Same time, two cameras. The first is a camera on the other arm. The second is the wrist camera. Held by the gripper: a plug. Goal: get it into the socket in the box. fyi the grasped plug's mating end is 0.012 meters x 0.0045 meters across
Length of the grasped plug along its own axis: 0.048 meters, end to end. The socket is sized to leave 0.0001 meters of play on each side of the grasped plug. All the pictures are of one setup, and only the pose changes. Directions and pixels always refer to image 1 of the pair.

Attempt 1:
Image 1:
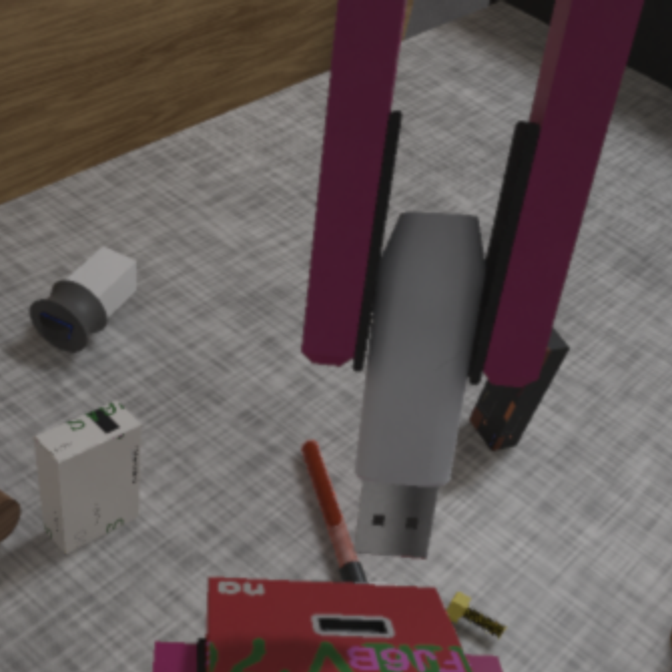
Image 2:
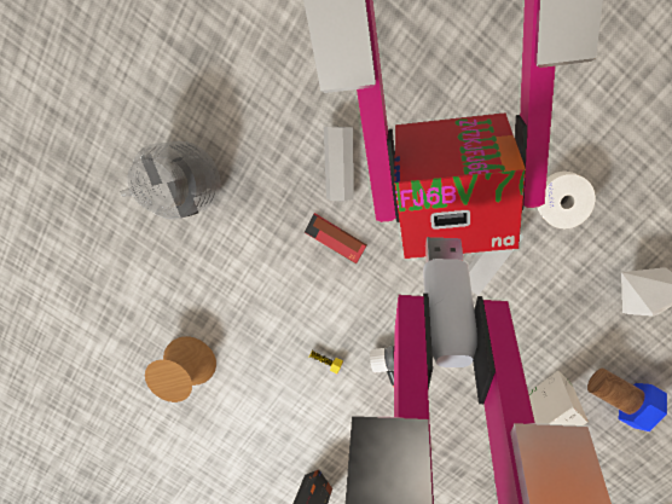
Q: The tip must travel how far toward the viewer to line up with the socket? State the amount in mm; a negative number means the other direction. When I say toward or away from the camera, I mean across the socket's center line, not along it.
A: -0.6

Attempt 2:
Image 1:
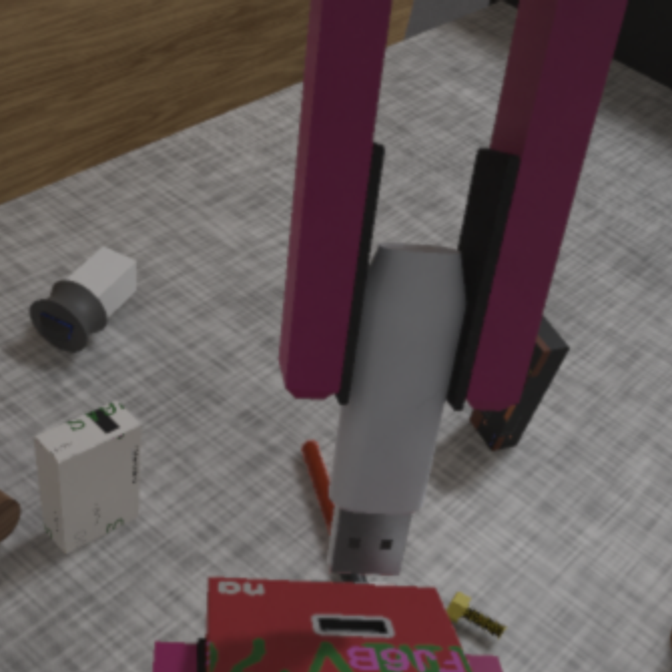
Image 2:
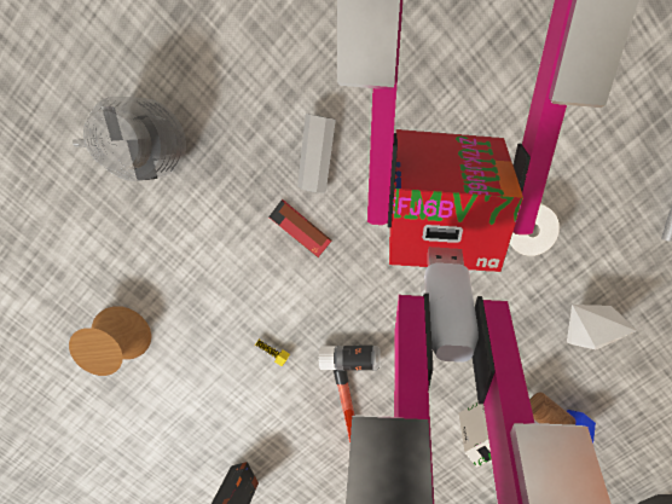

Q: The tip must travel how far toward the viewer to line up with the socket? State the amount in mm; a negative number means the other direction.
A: 0.0

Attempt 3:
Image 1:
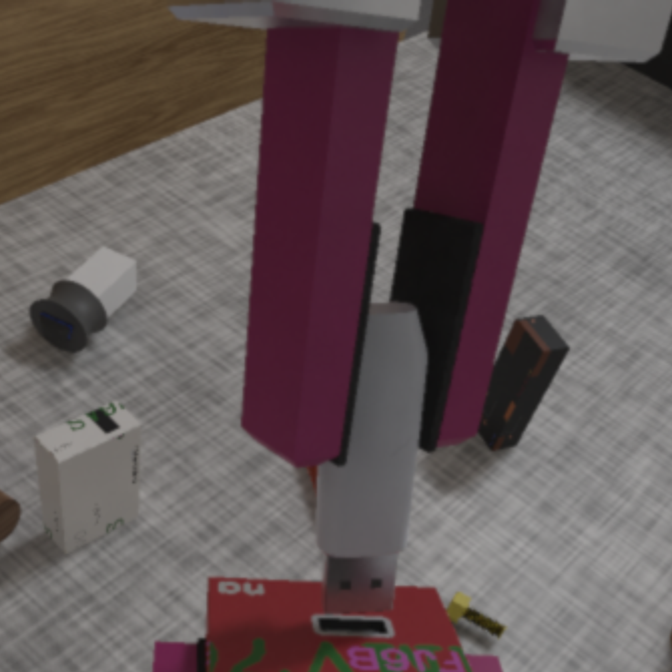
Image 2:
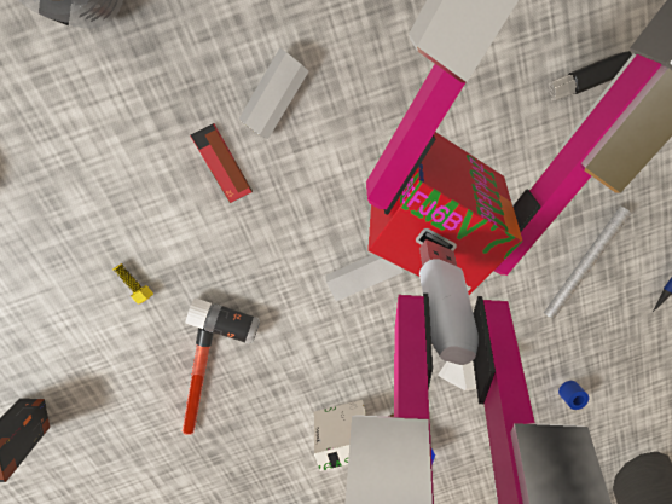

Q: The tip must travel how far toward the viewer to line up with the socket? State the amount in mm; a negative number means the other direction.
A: 0.0

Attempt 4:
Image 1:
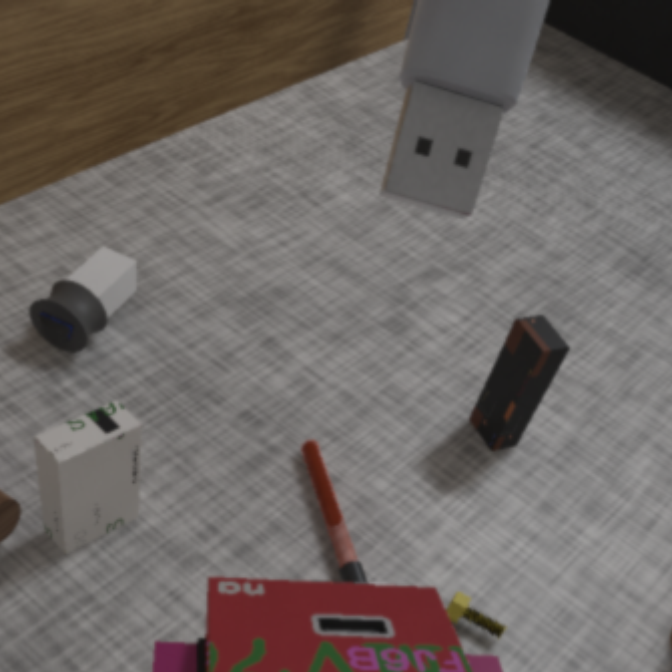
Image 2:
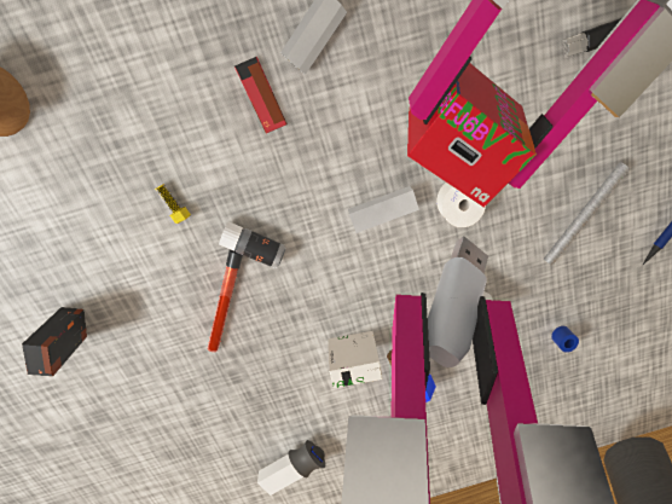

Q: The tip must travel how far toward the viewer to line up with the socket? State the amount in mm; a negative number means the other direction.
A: 1.5

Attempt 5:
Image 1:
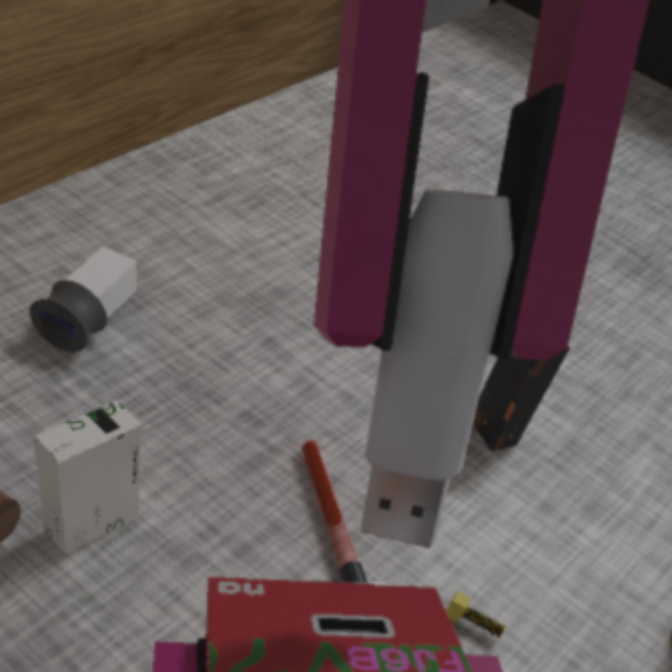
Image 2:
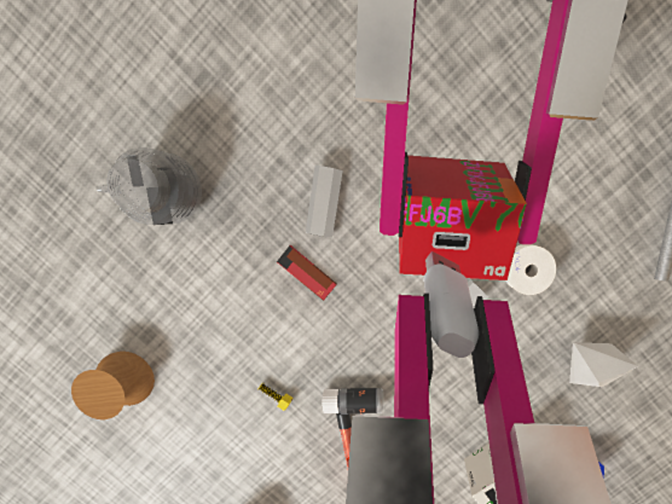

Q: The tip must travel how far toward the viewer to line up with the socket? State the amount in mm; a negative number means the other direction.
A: 1.2

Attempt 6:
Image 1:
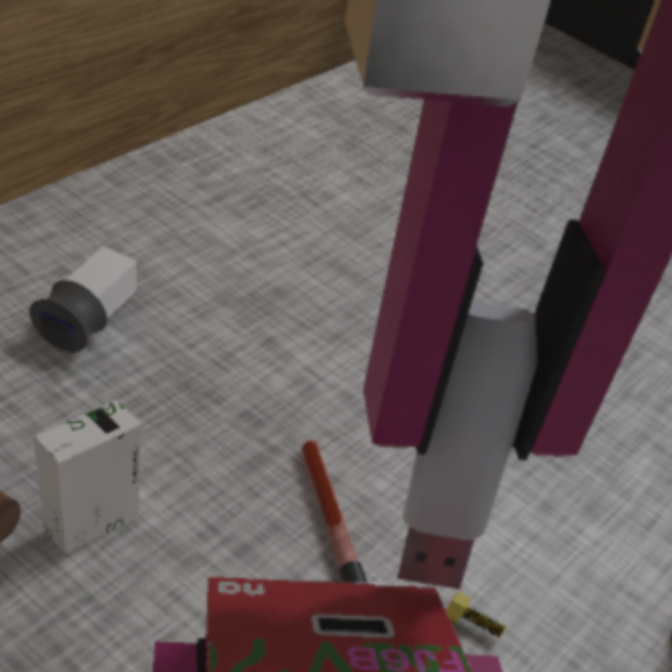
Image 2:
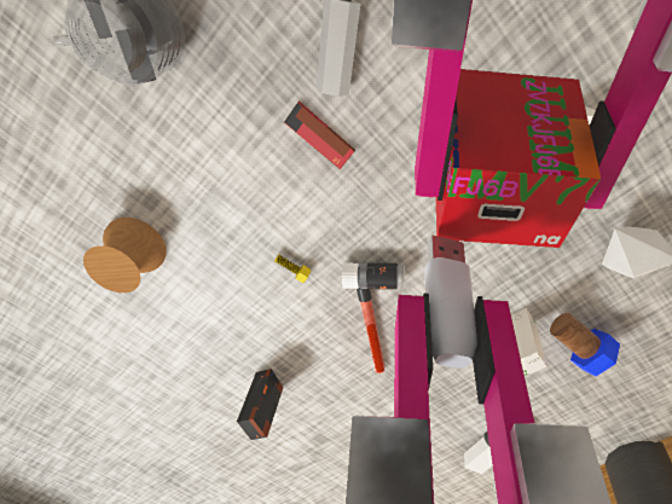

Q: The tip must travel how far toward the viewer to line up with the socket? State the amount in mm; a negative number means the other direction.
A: 17.5
